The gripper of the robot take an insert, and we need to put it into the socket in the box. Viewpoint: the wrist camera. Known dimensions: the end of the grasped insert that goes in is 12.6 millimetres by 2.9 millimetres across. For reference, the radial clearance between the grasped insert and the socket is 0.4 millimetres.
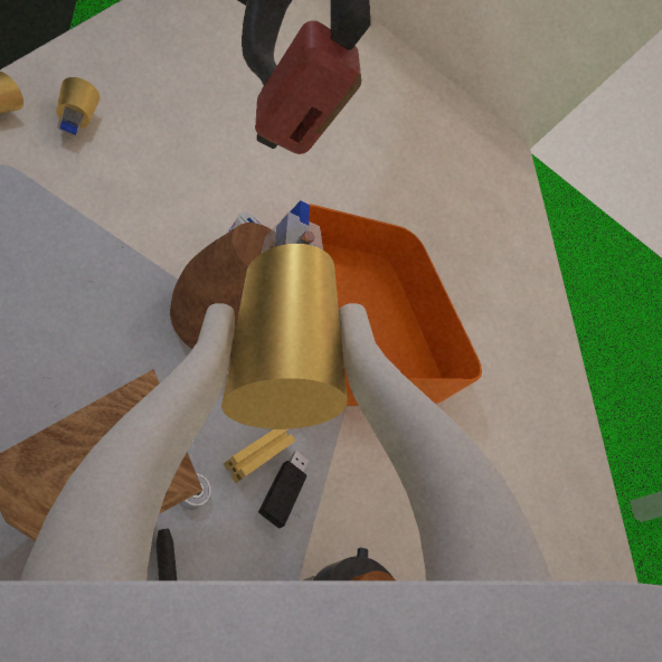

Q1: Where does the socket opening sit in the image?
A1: [305, 126]
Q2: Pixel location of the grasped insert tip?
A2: [292, 214]
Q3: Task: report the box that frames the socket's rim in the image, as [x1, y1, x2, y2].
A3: [289, 107, 322, 143]
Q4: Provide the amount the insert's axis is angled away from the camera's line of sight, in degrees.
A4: 47
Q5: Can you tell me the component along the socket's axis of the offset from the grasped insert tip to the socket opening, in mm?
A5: 36
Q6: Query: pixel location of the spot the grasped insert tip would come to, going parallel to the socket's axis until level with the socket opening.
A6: [293, 131]
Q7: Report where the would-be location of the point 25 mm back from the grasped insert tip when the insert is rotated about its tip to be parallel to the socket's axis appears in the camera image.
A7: [292, 288]
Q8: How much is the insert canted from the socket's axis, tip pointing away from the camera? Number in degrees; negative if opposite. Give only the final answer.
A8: -1
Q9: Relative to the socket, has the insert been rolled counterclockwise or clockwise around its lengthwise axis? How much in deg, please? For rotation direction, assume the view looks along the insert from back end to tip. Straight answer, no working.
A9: 0 deg
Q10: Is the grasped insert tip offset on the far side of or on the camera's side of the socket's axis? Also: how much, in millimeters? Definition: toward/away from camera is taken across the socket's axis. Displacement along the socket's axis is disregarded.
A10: 2 mm to the far side
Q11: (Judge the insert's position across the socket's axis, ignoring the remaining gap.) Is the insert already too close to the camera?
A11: No
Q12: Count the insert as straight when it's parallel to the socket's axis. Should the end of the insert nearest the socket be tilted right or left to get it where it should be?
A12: left
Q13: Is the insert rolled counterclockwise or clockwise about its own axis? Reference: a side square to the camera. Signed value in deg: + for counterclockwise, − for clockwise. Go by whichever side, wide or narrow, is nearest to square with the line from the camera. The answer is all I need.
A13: -30
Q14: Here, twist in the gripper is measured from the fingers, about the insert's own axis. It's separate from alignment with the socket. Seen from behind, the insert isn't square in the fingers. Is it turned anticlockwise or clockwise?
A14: clockwise
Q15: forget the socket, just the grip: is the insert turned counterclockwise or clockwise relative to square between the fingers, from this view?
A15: clockwise
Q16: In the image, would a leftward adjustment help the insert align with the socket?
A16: No
